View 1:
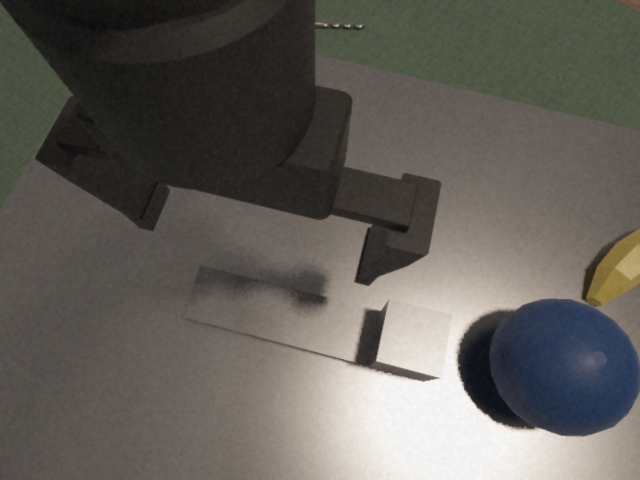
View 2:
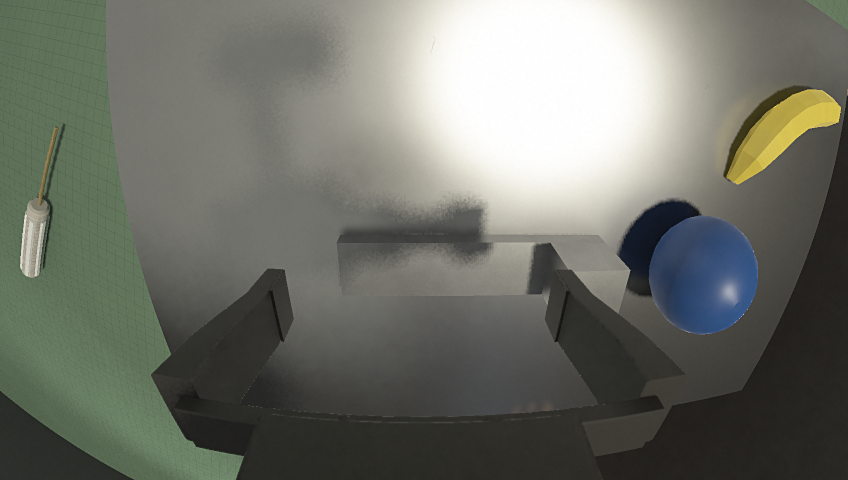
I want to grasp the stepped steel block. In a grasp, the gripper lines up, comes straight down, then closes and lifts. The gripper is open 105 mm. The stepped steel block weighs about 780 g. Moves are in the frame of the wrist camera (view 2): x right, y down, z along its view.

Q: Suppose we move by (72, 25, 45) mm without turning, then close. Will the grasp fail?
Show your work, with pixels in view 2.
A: Open fingertips: (458, 332) and (639, 323)
Their height above the table: 47 mm
Way in: clear.
Between the pads: nothing. They close 2 mm short of it.
Answer: Yes
